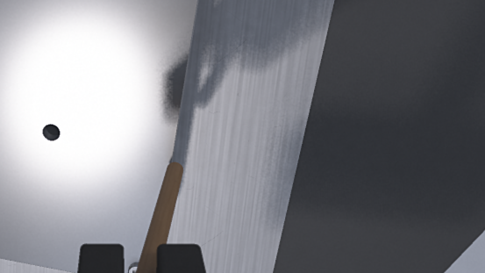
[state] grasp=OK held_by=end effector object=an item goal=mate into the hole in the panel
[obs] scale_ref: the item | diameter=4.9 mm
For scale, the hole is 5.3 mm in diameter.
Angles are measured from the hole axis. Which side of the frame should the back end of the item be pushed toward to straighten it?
Right
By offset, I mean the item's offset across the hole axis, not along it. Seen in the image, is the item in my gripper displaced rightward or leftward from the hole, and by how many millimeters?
Rightward, 37.8 mm
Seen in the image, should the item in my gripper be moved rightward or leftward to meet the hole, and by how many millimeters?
Leftward, 37.8 mm
